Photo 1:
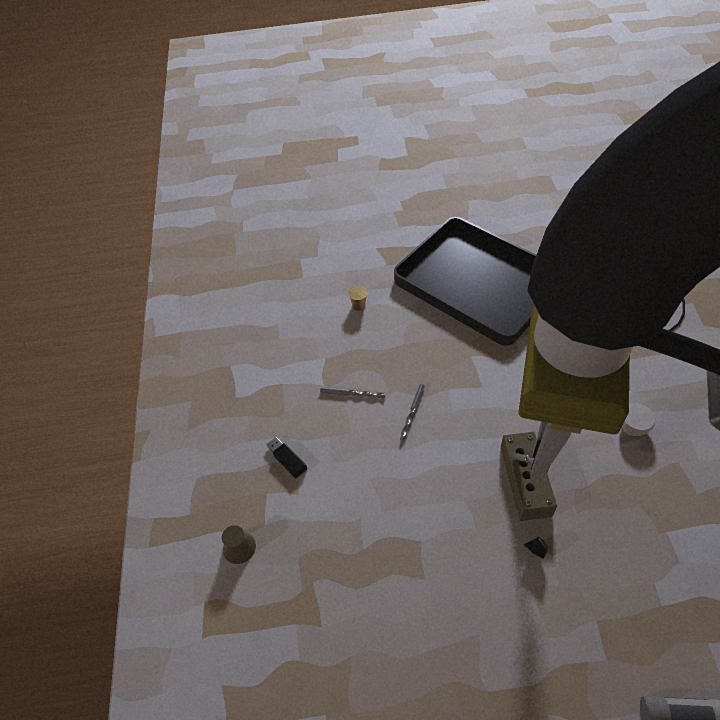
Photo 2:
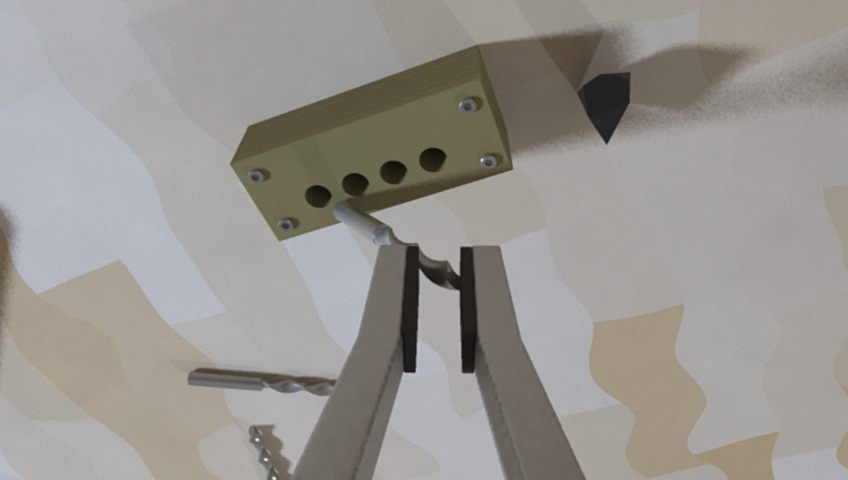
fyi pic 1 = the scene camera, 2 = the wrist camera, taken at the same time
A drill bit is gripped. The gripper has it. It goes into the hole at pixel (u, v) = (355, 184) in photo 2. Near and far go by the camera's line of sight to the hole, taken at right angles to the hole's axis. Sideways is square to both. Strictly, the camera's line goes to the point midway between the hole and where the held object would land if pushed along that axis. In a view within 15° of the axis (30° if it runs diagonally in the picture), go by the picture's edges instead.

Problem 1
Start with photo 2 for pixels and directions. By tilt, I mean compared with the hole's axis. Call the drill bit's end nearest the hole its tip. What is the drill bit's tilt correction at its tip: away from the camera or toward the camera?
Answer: The tip needs 27° toward the camera.
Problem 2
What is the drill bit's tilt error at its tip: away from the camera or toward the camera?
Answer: The tip is off by 27° away from the camera.
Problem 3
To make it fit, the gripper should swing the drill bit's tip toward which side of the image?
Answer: Right
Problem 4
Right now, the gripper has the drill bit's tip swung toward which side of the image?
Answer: Left
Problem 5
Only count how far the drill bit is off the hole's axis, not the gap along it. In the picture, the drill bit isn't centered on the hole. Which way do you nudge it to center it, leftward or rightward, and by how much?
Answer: Rightward, 2.4 mm
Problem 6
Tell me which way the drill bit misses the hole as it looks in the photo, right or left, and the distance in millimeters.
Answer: Left, 2.4 millimeters
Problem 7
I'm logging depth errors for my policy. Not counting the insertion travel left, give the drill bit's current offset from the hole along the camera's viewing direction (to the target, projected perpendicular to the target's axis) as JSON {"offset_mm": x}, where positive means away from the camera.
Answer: {"offset_mm": 8.5}
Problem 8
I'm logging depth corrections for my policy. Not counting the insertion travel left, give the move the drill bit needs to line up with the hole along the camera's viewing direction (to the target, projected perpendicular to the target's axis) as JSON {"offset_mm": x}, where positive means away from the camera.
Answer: {"offset_mm": -8.5}
